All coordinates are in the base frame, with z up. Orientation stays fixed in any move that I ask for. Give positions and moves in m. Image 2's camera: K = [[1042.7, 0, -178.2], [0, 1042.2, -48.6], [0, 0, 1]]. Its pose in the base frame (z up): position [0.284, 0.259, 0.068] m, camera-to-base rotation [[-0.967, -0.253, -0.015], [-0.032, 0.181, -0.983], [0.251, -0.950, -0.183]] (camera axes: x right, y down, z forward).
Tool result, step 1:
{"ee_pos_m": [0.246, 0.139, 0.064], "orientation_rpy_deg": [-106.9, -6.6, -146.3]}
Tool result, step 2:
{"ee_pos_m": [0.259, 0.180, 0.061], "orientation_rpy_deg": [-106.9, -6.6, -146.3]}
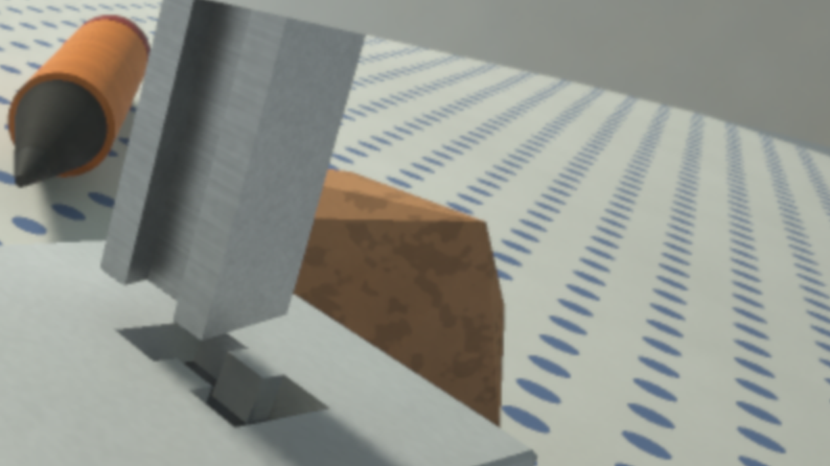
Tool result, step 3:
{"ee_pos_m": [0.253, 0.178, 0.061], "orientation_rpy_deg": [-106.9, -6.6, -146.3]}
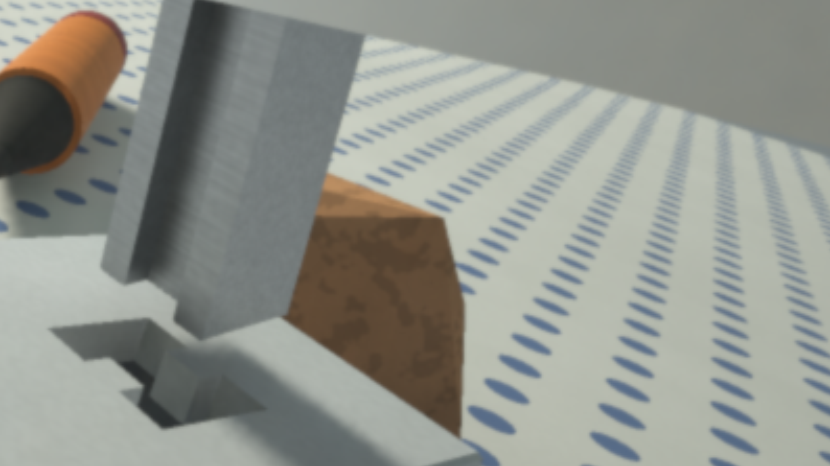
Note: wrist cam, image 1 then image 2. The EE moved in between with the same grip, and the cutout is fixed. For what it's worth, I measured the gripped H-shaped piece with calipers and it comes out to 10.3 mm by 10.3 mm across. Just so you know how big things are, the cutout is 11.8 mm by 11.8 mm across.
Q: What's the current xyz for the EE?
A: [0.253, 0.178, 0.061]
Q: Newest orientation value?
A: [-106.9, -6.6, -146.3]
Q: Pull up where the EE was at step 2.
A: [0.259, 0.180, 0.061]
